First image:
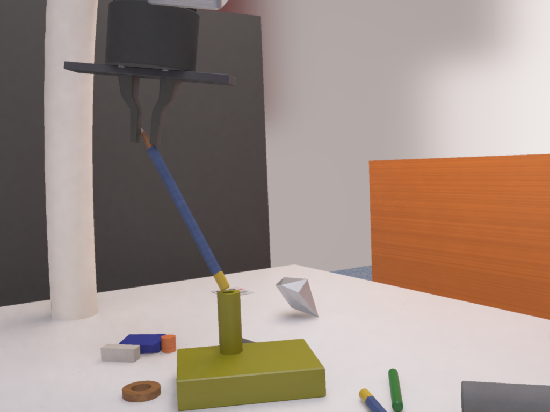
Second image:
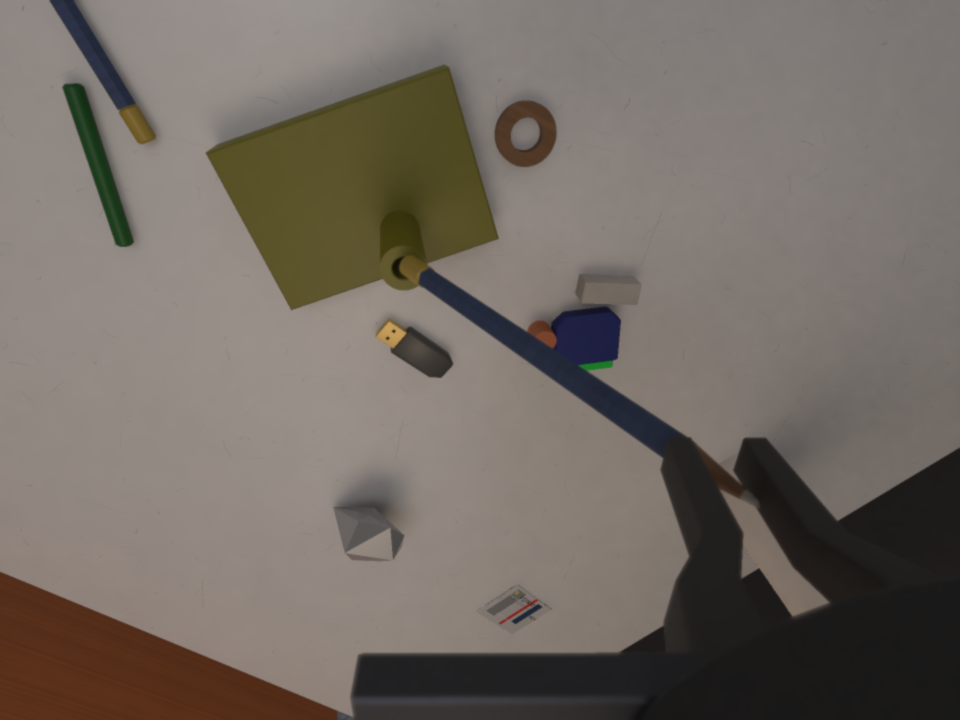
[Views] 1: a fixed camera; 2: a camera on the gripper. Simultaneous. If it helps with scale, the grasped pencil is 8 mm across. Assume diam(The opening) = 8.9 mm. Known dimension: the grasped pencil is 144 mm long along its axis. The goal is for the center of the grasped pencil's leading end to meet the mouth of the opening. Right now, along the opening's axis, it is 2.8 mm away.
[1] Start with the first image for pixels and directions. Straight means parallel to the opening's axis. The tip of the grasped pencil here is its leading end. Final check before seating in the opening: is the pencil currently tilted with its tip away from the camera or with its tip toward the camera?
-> It is tilted with its tip 9° toward the camera.
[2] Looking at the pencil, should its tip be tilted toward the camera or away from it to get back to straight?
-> away
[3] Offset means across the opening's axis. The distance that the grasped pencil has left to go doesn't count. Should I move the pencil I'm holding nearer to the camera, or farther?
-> I should move it farther.
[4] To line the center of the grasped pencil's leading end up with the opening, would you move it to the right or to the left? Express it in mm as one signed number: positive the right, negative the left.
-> 2
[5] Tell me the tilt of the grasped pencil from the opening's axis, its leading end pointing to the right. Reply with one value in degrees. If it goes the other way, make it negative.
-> 25
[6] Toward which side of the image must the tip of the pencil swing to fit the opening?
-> Left
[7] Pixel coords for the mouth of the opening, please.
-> [228, 291]
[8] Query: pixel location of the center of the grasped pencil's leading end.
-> [225, 289]
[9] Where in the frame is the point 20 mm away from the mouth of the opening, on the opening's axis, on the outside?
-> [227, 266]
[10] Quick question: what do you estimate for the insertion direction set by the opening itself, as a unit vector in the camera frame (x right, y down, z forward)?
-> [0.04, 1.00, 0.07]
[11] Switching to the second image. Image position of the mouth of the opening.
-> [403, 268]
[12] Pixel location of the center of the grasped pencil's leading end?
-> [407, 264]
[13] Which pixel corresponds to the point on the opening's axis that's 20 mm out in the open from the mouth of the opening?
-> [406, 289]
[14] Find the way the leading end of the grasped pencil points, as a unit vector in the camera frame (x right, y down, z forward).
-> [-0.58, -0.45, 0.68]
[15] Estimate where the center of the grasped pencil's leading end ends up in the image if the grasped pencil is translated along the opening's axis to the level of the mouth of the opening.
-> [407, 262]
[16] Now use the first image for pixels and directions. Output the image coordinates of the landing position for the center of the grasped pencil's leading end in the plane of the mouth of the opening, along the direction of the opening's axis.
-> [226, 292]
